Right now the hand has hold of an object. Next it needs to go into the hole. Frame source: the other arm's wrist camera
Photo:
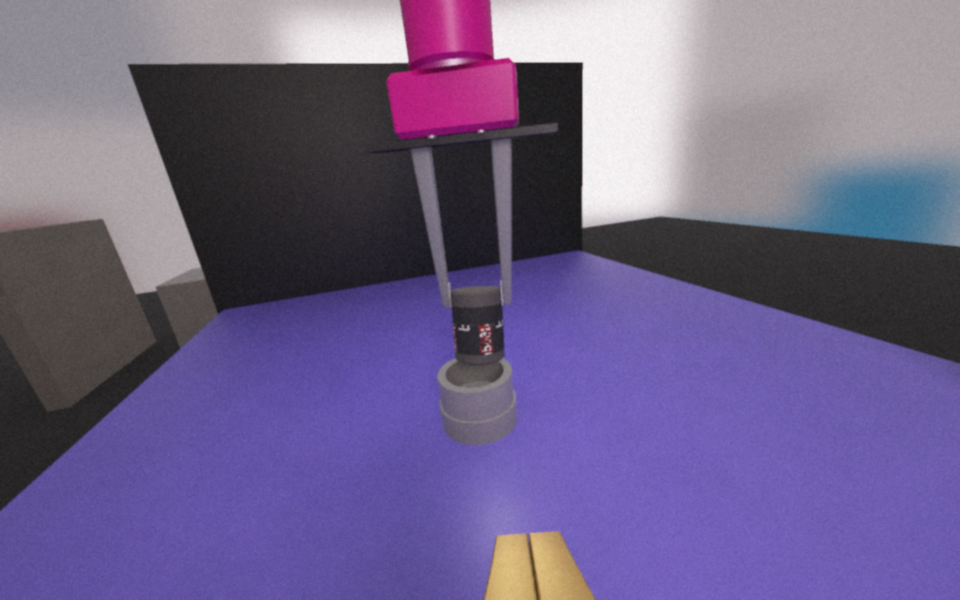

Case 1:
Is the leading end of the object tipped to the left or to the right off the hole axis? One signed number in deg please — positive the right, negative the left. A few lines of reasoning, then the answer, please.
Leading end at (480, 357)
50 mm back along its center line: (476, 300)
If it were straight, that would be at (474, 303)
The difference has a component of 2.7 px to the right
At about 1.22 px/mm, that's 2.7 / 1.22 = 2.2 mm
Its upper end leans asin(2.2 / 50) = 3° that way, so its leading end points to the left
=> -3

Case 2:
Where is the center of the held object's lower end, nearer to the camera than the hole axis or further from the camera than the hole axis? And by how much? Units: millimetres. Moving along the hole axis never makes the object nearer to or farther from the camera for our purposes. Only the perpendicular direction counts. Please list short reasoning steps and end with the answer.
Leading end at (480, 357), hole at (474, 371)
Gap along the axis ≈ 10.0 mm
Pushed straight in, it lands at (481, 368)
Its miss has a component of 2.2 px further from the camera
Scale that way ≈ 0.6 px/mm
Offset = 2.2 / 0.6 = 3.7 mm
=> 3.7 mm further

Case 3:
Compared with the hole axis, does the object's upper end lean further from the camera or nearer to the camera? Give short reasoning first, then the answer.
If it were straight, the object would be seen about 61° from end-on
It's seen about 72° from end-on
Its upper end leans 72 - 61 = 11° further from the camera, so its leading end points nearer to the camera
=> further

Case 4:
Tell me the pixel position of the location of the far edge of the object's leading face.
(479, 351)

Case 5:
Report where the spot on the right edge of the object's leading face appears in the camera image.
(502, 356)

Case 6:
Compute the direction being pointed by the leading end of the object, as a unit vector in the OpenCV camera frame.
[0.06, 0.99, 0.15]

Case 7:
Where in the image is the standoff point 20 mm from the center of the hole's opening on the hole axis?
(472, 350)

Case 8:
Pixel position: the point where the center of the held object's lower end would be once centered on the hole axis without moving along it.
(473, 360)
